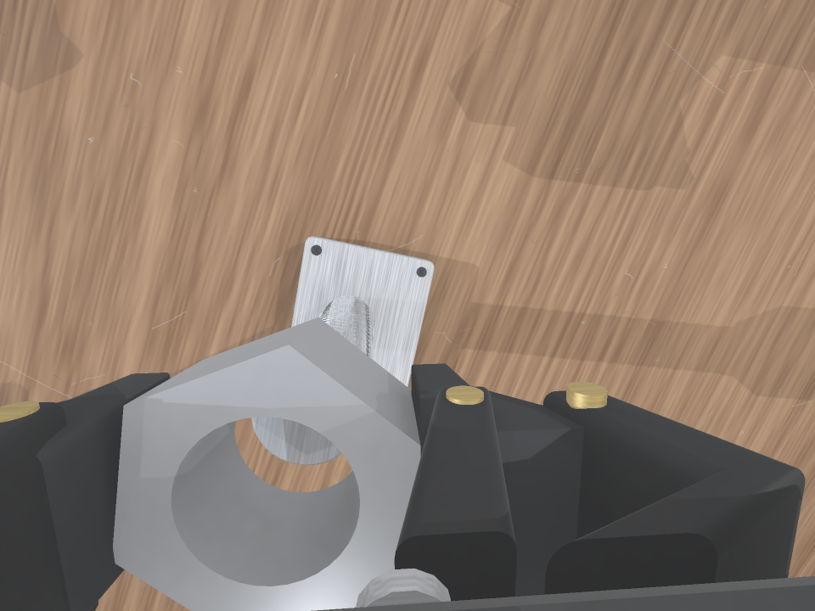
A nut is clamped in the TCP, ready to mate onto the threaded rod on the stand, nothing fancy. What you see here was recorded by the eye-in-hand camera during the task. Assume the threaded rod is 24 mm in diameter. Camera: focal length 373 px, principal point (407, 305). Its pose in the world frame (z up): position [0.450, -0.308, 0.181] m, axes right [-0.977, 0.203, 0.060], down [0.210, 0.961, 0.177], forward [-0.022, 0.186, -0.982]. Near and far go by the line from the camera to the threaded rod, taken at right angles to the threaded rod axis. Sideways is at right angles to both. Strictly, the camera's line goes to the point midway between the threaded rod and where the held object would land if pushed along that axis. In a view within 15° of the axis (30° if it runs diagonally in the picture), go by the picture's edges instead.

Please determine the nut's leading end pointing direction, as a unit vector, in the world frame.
[0.00, 0.04, -1.00]

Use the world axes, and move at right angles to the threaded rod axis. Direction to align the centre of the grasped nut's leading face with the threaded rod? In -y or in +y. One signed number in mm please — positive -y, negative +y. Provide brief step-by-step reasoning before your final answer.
Move right ≈ -0.4 mm, along [-0.81, 0.59, 0.00]
Move away from the camera ≈ 1.6 mm, along [0.59, 0.81, 0.00]
y: -0.4 × 0.59 + 1.6 × 0.81 = 1.1 mm
So: -1.1

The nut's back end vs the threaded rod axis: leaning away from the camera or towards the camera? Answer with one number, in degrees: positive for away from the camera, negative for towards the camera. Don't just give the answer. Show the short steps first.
If it were straight, the nut would be seen about 31° from end-on
It's seen about 29° from end-on
Its back end leans 31 - 29 = 2° towards the camera, so its leading end points away from the camera
So: -2

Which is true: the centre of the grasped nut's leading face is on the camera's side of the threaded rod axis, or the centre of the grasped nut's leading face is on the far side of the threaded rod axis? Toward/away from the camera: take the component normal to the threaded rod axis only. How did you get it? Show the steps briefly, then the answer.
Leading end at (302, 431), threaded rod at (306, 417)
Gap along the axis ≈ 8.3 mm
Pushed straight on, it lands at (310, 411)
Its miss has a component of 7.0 px towards the camera
Scale that way ≈ 4.47 px/mm
Offset = 7.0 / 4.47 = 1.6 mm
So: Camera's side

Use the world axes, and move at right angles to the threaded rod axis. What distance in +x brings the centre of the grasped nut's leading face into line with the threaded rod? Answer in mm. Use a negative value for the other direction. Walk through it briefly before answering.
Move right ≈ -0.4 mm, along [-0.81, 0.59, 0.00]
Move away from the camera ≈ 1.6 mm, along [0.59, 0.81, 0.00]
x: -0.4 × -0.81 + 1.6 × 0.59 = 1.3 mm
So: 1.3

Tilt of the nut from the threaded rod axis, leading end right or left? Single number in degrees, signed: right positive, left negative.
1

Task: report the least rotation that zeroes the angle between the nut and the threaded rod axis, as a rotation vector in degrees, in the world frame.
[-2, 0, 0]

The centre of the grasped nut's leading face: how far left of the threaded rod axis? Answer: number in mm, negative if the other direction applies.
-0.4

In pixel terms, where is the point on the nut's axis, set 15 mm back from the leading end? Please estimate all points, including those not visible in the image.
(278, 480)

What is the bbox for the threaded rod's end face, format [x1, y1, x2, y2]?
[253, 368, 358, 464]

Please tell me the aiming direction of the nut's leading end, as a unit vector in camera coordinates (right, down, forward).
[-0.05, -0.14, 0.99]

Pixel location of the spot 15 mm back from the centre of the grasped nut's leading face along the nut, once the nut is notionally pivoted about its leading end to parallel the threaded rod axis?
(280, 483)

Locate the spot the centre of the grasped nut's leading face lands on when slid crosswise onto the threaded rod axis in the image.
(297, 438)
